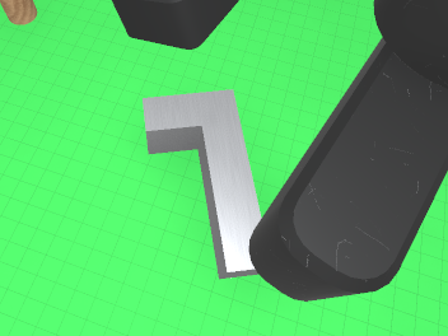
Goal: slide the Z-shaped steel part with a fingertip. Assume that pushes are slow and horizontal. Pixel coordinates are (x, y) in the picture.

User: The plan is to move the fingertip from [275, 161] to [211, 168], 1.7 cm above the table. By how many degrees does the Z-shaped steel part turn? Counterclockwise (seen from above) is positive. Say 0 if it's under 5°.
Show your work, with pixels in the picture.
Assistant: In the picture, it goes mostly left.
The center of mass is at [226, 181].
The push's line passes above the center of mass.
Pushing left, above the center of mass, turns it counterclockwise.
Answer: 20
